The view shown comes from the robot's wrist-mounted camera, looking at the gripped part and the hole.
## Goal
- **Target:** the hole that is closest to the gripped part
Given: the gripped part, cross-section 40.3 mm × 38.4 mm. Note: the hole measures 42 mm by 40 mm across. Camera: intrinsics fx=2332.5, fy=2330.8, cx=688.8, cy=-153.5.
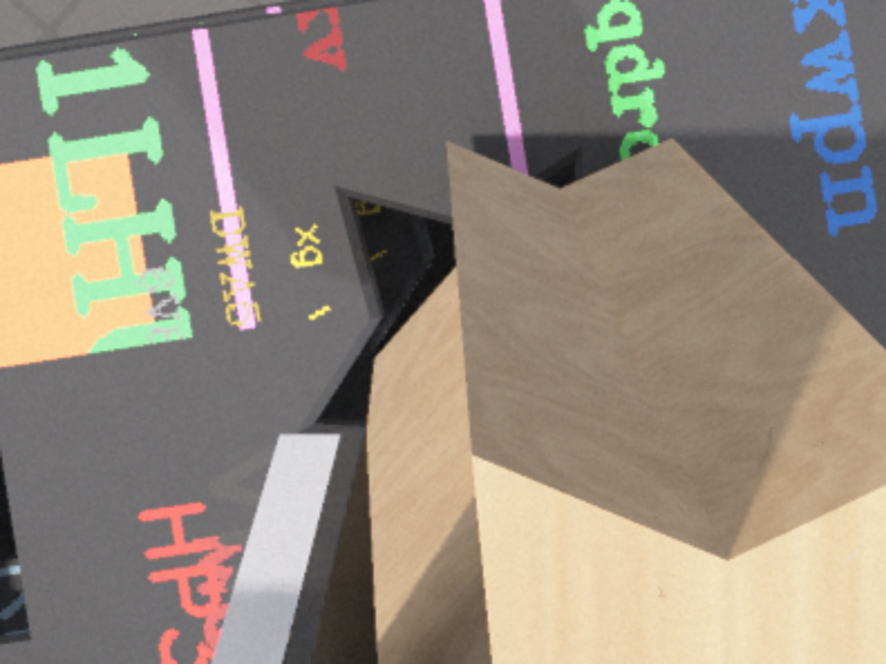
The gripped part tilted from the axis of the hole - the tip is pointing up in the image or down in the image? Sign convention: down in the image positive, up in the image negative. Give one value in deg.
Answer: 1.1
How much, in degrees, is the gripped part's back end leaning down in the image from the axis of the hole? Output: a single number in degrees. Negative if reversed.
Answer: -1.1
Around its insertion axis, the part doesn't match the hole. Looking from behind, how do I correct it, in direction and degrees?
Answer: Counter-clockwise by 9.4°
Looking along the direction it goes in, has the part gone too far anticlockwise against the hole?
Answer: No
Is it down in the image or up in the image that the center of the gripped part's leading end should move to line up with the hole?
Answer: Down
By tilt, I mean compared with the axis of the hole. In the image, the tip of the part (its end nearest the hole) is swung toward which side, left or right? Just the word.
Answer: left
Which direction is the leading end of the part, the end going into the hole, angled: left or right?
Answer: left
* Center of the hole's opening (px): (485, 337)
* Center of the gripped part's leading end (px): (559, 295)
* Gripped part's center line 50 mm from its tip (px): (591, 391)
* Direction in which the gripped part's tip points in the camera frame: [-0.11, 0.02, 0.99]
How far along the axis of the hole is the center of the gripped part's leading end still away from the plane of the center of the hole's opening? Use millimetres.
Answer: Unclear when looking along the axis: probably 0 to 23 mm. A look from the side would settle it.
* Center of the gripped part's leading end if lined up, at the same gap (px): (480, 345)
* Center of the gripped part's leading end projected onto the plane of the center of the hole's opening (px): (563, 287)
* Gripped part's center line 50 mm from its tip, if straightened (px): (502, 402)
